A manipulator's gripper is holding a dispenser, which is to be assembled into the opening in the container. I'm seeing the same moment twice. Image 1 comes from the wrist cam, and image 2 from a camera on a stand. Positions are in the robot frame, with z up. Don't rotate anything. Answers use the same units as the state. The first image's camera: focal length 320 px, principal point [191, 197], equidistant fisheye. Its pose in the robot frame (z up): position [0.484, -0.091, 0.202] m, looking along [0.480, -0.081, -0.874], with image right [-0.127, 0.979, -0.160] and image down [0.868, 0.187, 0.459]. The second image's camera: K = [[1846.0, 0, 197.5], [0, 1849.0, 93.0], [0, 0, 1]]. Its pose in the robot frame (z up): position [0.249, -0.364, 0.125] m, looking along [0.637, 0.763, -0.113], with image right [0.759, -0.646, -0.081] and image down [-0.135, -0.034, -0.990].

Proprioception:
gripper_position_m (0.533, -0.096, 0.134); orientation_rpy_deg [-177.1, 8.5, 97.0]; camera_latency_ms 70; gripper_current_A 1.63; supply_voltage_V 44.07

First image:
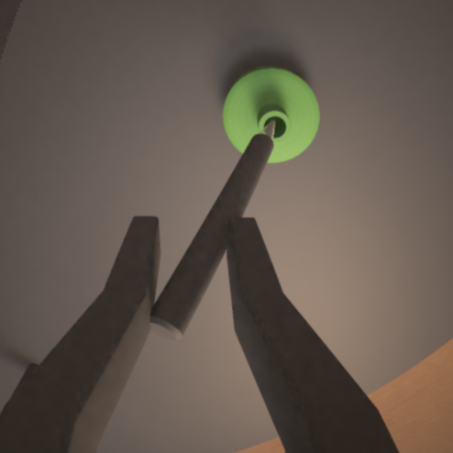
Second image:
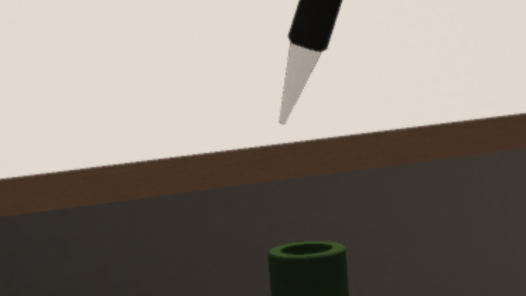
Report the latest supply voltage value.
44.07 V
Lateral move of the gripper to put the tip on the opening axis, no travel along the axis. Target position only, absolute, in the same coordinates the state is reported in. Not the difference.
(0.542, -0.091, 0.134)
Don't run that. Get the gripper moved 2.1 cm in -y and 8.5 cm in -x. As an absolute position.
(0.448, -0.117, 0.134)
